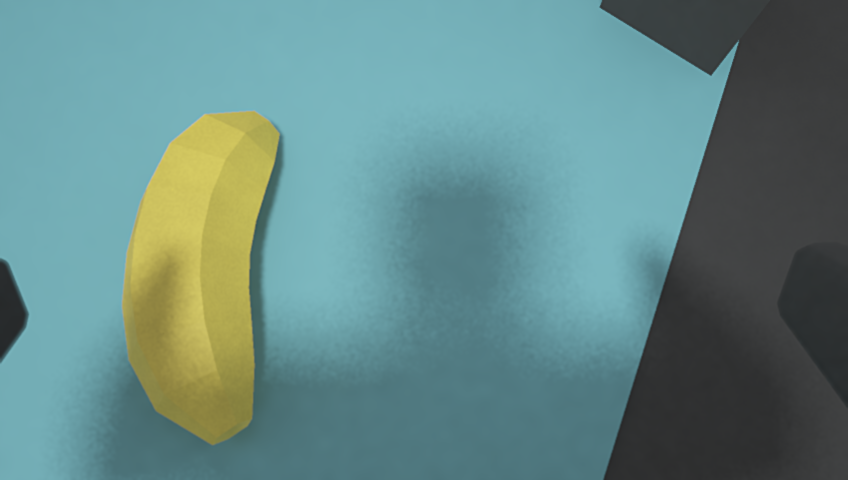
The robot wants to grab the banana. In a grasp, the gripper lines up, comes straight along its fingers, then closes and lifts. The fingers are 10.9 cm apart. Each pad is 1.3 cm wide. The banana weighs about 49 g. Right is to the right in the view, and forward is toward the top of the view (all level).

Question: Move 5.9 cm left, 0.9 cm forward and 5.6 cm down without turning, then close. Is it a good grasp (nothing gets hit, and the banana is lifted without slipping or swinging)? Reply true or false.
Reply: false
